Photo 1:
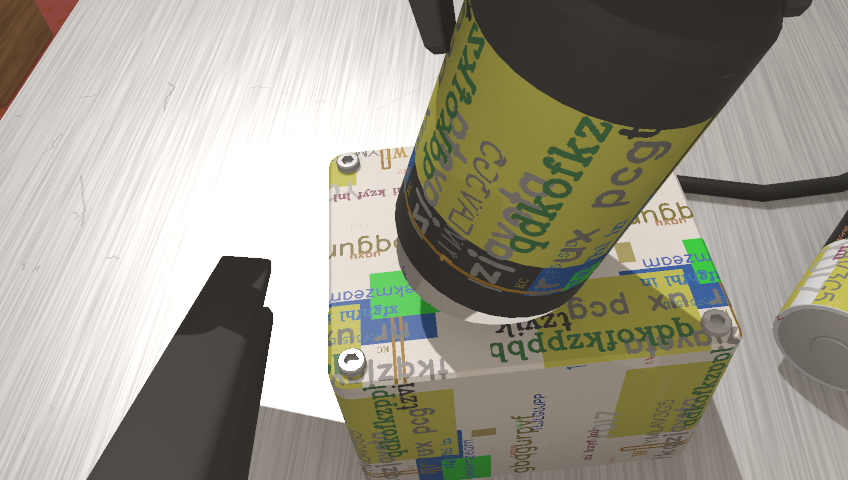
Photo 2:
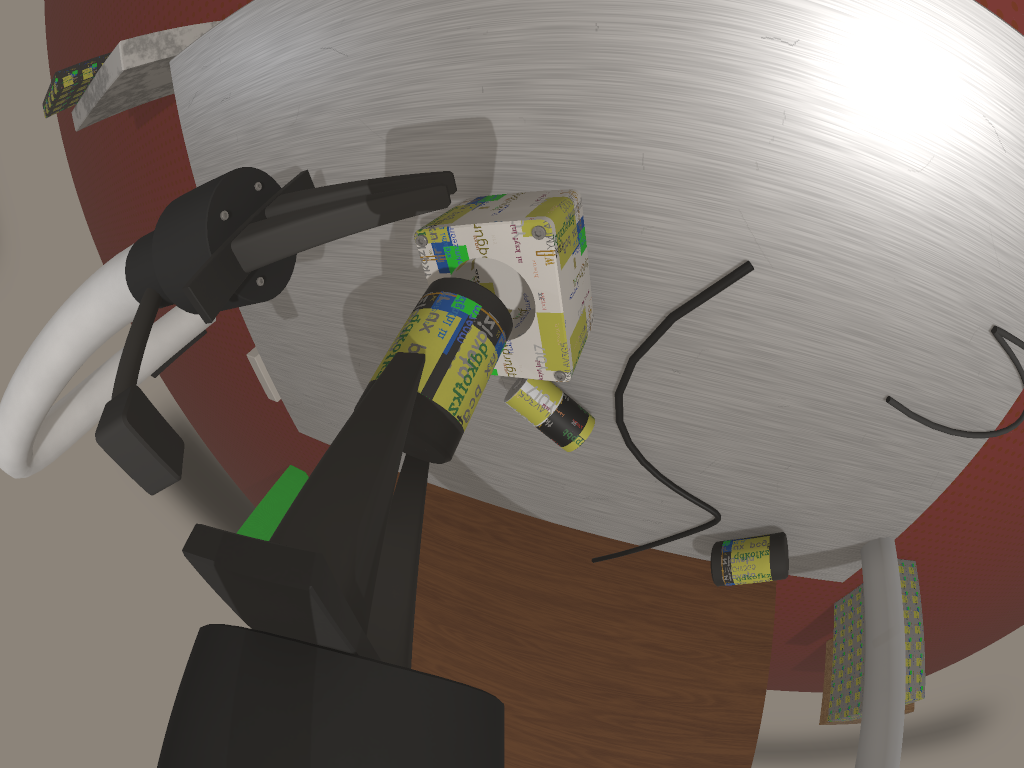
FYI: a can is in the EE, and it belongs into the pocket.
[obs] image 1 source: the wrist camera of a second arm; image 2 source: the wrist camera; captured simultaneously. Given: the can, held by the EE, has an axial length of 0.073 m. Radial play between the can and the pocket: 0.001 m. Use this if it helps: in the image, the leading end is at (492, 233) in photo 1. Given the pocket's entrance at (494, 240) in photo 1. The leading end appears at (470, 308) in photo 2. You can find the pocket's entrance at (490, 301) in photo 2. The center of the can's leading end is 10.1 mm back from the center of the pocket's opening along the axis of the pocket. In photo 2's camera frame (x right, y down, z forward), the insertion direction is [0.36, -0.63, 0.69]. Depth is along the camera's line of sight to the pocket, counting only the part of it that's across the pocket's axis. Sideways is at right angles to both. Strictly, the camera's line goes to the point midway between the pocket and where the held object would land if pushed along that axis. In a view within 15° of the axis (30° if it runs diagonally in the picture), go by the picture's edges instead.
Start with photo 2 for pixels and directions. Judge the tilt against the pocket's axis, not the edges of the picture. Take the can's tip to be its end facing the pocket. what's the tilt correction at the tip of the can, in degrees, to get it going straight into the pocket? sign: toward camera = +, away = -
-15.6°
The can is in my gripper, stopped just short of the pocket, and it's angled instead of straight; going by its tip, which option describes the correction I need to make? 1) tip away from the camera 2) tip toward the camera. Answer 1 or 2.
1
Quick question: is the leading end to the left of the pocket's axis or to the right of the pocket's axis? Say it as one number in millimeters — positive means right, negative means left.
-5.1
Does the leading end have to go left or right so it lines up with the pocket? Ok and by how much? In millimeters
5.1 mm right
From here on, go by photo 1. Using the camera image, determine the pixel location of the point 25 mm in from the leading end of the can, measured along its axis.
(531, 160)
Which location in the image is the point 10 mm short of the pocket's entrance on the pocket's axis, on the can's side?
(495, 213)
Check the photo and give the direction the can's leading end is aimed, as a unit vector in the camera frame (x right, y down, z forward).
[-0.24, 0.57, 0.79]
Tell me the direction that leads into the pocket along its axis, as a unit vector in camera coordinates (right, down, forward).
[0.07, 0.63, 0.77]
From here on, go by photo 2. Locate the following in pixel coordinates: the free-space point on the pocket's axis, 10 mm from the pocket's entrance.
(481, 311)
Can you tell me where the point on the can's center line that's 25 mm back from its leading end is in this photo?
(448, 348)
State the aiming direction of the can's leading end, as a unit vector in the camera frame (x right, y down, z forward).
[0.36, -0.82, 0.44]
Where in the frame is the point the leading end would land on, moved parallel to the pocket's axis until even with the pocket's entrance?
(479, 298)
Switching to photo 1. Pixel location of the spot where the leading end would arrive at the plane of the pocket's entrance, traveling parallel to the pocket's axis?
(492, 260)
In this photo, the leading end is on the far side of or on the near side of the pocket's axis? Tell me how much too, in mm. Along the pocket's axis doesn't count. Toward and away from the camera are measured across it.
6.0 mm to the near side
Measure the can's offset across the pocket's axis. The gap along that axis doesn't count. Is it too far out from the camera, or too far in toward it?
Too far in toward the camera, 6.0 mm.
